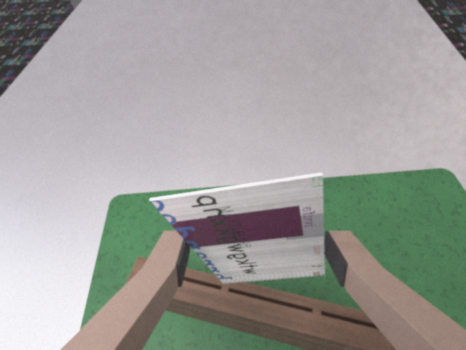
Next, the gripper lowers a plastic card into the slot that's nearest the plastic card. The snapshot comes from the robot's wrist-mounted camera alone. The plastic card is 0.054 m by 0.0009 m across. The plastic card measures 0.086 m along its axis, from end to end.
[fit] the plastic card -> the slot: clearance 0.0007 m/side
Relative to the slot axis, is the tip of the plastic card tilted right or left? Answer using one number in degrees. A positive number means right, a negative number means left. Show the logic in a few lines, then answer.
Tip at [272, 278]
50 mm back along its center line: [253, 238]
If it were straight, that would be at [278, 237]
The difference has a component of 25.0 px left
At about 2.54 px/mm, that's 25.0 / 2.54 = 9.8 mm
Its top leans asin(9.8 / 50) = 11° that way, so its tip points right
=> 11
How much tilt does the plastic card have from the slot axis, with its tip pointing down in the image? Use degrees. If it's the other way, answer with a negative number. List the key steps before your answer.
Tip at [272, 278]
50 mm back along its center line: [253, 238]
If it were straight, that would be at [278, 237]
The difference has a component of 0.7 px up in the image
At about 2.35 px/mm, that's 0.7 / 2.35 = 0.3 mm
Its top leans asin(0.3 / 50) = 0° that way
=> 0
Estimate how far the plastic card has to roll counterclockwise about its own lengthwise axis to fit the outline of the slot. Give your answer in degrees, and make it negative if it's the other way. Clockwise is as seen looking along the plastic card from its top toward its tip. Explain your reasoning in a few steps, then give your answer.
Across its tip, its midline runs from [225, 282] to [321, 274]
Matched to the slot, that would run from [227, 270] to [322, 287]
So it's rolled about 14° counterclockwise
=> -14
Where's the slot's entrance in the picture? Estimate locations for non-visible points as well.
[269, 299]
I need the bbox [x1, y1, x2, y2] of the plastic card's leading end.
[225, 273, 322, 283]
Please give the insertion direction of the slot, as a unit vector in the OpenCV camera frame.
[0.05, 0.61, 0.79]
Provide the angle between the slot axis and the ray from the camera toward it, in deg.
15
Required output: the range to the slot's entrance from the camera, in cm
20.8 cm
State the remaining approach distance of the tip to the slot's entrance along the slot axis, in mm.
Can't tell exactly when looking along the axis: probably 30 to 52 mm. A side view would help.
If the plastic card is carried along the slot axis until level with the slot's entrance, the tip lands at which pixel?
[268, 301]
